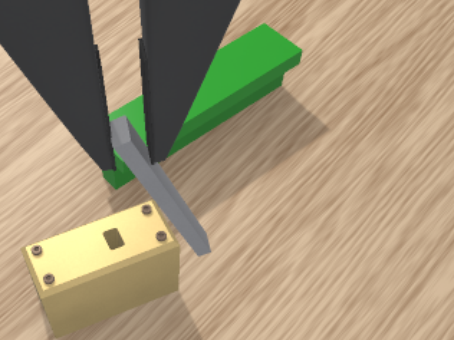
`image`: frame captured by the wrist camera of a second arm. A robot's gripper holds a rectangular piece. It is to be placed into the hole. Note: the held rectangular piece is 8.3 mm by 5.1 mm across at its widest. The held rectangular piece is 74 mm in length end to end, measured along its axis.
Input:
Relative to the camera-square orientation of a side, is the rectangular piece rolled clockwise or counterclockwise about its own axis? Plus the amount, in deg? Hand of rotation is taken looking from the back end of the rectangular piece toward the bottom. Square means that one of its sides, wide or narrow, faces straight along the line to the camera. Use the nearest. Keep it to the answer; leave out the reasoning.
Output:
clockwise, 20 degrees
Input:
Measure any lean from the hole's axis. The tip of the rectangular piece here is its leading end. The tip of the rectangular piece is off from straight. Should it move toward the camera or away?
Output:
toward
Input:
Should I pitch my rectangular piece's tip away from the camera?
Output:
No.
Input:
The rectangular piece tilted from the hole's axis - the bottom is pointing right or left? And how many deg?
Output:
right, 20 degrees
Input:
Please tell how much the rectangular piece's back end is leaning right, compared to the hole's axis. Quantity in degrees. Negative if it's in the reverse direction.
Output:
-20
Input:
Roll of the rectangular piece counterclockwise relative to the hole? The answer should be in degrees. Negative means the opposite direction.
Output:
-15
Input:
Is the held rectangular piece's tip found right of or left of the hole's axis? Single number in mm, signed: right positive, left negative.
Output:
33.0
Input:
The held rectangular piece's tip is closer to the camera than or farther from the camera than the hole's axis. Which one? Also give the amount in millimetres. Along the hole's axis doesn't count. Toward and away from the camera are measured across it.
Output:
closer, 11.6 mm
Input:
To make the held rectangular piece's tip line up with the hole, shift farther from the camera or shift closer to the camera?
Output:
farther
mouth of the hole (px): (113, 238)
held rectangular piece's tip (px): (202, 244)
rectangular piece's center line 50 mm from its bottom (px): (153, 177)
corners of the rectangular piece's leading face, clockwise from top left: (193, 236), (206, 232), (211, 252), (198, 256)
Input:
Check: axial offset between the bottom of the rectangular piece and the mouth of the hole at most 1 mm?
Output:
no
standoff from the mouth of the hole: 11.2 mm
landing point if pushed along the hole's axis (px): (200, 261)
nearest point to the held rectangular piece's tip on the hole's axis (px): (111, 221)
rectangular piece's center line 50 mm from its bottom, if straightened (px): (211, 145)
